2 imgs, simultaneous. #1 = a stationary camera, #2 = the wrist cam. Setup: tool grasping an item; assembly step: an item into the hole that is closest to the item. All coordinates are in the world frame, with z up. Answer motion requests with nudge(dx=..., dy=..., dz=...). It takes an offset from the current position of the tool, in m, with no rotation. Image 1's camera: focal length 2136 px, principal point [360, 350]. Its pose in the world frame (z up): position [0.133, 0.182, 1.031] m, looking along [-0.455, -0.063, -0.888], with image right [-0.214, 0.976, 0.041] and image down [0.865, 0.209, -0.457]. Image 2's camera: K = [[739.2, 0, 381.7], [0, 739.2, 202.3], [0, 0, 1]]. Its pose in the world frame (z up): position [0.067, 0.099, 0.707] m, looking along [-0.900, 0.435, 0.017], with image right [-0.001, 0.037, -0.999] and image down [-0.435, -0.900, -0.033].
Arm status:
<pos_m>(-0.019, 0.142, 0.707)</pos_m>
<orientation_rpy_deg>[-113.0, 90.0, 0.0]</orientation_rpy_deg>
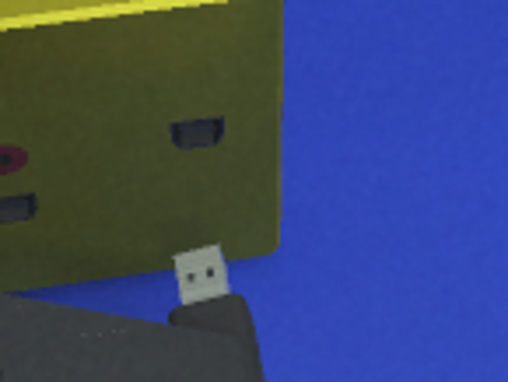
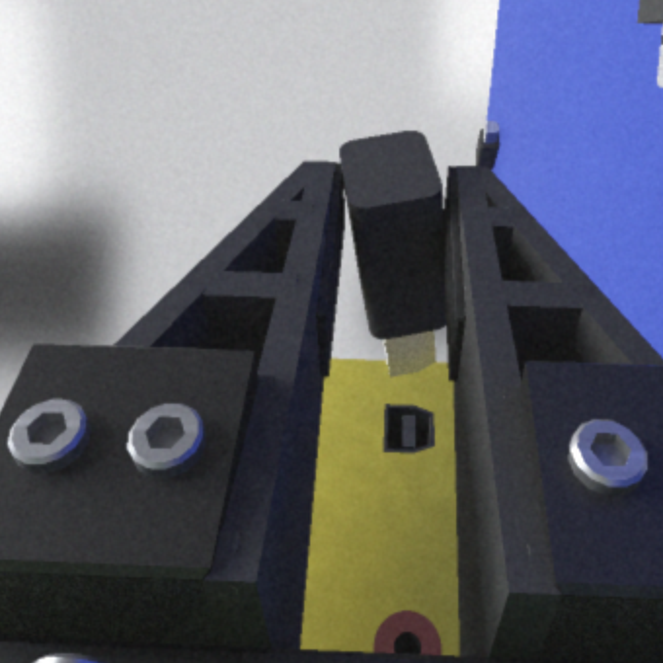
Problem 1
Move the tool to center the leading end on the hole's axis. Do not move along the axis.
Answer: nudge(dx=-0.001, dy=0.003, dz=-0.001)
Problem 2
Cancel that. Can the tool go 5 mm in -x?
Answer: nudge(dx=-0.005, dy=0.000, dz=0.000)
